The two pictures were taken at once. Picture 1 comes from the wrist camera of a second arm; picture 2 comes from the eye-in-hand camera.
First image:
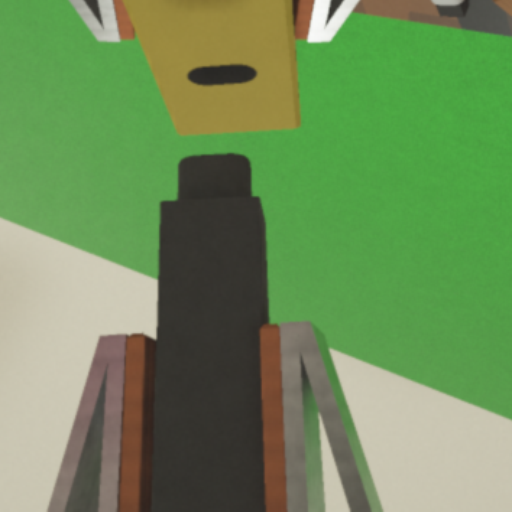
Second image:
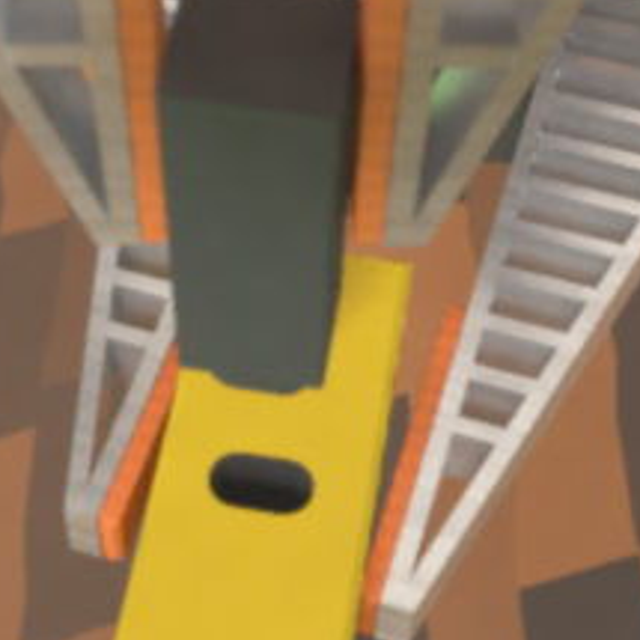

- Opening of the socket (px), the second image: (261,483)
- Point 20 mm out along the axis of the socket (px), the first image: (224,255)
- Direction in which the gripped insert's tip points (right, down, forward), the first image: [-0.01, -0.88, 0.47]
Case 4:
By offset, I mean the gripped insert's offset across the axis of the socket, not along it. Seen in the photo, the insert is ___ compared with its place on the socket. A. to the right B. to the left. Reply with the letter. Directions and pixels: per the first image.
B
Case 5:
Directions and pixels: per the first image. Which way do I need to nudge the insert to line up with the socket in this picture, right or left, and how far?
Right, 0.9 mm
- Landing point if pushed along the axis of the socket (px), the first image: (213,62)
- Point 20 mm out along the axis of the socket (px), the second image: (261,336)
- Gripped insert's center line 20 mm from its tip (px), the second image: (260,186)
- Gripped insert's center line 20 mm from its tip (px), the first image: (215,374)
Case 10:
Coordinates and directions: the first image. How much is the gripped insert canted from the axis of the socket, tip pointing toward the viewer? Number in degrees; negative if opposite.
0
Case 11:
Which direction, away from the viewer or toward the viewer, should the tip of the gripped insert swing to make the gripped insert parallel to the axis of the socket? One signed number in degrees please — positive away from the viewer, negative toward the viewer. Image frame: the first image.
0
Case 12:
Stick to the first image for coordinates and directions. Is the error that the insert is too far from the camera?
No
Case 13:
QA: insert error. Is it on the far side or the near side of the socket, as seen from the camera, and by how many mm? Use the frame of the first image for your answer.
Near side, 2.8 mm
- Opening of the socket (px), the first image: (222,75)
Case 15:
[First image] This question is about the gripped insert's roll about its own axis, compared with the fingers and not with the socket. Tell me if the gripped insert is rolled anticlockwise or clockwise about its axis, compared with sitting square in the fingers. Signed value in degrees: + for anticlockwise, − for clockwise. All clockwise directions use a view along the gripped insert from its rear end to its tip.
-10
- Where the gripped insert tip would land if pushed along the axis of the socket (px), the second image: (261,446)
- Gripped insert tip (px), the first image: (214,161)
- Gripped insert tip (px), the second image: (261,367)
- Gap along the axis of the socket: 11.3 mm
